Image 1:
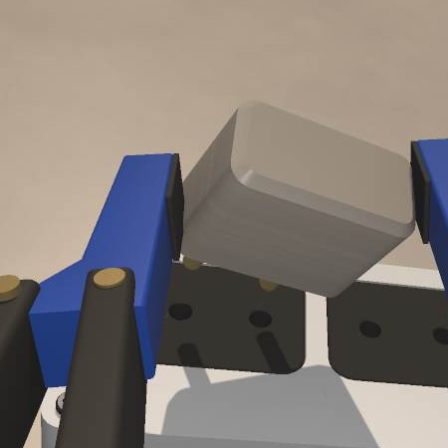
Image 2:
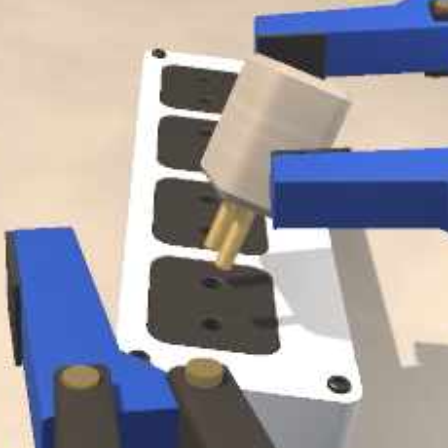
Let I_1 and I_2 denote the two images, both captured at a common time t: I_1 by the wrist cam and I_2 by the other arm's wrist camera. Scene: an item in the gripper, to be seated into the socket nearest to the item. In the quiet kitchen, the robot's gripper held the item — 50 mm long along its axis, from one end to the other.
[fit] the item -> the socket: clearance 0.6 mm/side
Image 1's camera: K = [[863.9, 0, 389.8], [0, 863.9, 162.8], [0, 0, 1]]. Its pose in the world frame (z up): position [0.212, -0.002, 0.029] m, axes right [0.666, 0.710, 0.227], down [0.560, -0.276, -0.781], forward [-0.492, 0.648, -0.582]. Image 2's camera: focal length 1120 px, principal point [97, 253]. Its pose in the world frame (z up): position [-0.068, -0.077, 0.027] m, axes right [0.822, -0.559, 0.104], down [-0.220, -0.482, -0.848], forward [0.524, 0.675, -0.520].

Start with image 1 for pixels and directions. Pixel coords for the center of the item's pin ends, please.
[229, 273]
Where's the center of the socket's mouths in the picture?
[221, 314]
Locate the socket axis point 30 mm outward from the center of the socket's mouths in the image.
[236, 221]
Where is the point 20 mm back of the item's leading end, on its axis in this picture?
[267, 234]
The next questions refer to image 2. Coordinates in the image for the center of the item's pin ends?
[215, 258]
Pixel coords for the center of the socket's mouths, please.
[212, 302]
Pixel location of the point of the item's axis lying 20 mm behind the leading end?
[248, 184]
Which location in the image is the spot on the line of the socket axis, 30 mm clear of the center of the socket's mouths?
[232, 199]
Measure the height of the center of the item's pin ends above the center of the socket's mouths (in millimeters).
12.8
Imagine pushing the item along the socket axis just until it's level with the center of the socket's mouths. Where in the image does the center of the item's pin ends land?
[207, 300]
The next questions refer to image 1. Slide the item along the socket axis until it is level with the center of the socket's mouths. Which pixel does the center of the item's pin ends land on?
[223, 310]
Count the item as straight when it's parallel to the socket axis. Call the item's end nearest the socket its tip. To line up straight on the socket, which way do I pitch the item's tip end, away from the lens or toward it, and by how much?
Toward the lens, 15.3°
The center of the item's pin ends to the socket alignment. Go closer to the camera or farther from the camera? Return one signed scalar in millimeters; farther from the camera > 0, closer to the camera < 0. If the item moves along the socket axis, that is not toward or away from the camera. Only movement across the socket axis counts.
-1.2
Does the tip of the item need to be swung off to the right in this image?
Yes.
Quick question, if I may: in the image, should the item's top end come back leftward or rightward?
It should come back 18.9° leftward.
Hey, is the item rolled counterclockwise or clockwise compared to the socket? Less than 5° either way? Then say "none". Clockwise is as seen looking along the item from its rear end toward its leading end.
none
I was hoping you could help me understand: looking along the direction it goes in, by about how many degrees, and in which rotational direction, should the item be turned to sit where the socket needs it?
1.8° clockwise
